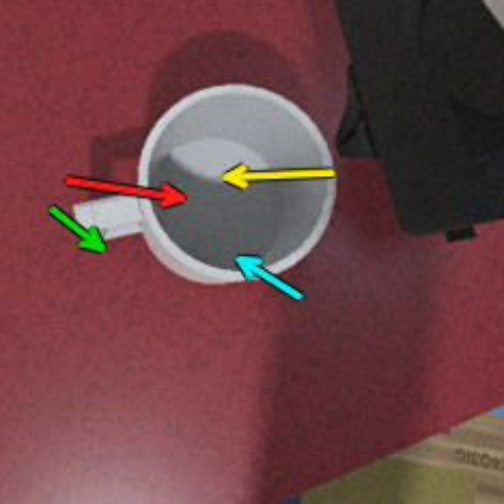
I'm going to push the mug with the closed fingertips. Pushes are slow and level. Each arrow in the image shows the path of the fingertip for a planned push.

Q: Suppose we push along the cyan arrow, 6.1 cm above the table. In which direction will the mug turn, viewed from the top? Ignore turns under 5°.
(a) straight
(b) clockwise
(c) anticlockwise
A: b
